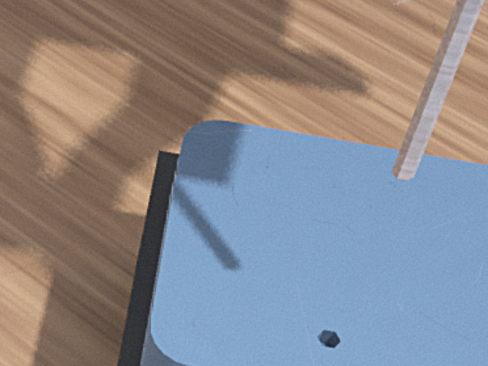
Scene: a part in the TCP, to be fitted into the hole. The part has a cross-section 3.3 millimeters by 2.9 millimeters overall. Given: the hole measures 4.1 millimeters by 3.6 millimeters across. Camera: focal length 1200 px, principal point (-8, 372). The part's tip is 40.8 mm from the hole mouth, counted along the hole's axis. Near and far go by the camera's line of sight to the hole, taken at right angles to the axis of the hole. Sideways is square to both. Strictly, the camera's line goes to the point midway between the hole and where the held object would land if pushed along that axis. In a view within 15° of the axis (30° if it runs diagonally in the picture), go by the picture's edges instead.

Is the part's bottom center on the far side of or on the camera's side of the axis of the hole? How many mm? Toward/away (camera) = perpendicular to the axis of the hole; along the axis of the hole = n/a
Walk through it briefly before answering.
Bottom at (402, 175), hole at (329, 338)
Gap along the axis ≈ 40.8 mm
Pushed straight in, it lands at (329, 334)
Its miss has a component of 3.8 px away from the camera
Scale that way ≈ 4.58 px/mm
Offset = 3.8 / 4.58 = 0.8 mm
Answer: Far side, 0.8 mm

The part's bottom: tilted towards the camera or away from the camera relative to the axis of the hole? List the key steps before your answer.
Bottom at (402, 175)
20 mm back along its center line: (450, 51)
If it were straight, that would be at (449, 72)
The difference has a component of 24.0 px away from the camera
At about 5.08 px/mm, that's 24.0 / 5.08 = 4.7 mm
Its upper end leans asin(4.7 / 20) = 14° that way, so its bottom points towards the camera
Answer: Towards

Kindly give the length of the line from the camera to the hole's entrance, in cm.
21.6 cm

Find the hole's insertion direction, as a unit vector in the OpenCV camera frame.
[-0.02, 0.54, 0.84]

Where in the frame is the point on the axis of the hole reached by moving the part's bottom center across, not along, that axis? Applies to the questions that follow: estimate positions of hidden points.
(402, 179)
